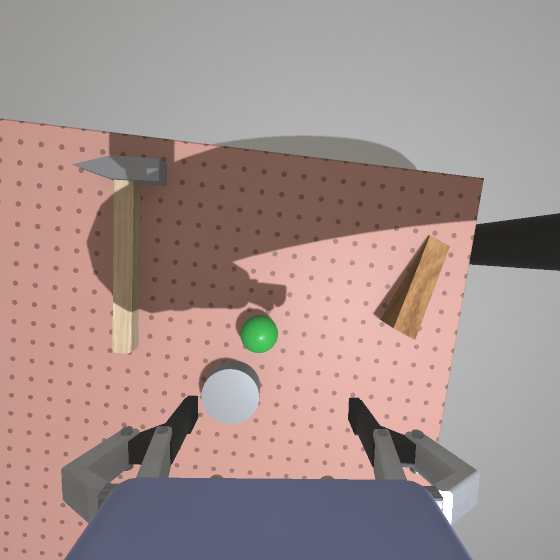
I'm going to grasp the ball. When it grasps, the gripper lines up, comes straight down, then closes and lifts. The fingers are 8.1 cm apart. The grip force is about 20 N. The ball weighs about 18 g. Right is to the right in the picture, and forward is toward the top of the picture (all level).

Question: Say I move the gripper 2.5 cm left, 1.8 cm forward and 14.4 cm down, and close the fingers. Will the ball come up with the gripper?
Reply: No

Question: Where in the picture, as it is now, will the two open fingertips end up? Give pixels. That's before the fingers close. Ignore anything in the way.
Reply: [209, 317] and [290, 318]

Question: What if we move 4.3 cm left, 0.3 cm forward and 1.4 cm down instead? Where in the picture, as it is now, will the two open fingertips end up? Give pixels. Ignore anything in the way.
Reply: [130, 389] and [270, 391]

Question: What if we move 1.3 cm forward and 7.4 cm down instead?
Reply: [222, 342] and [326, 344]

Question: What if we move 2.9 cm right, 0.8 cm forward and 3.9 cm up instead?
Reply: [244, 434] and [440, 436]

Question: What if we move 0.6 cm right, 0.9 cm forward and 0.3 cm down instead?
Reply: [210, 387] and [358, 389]
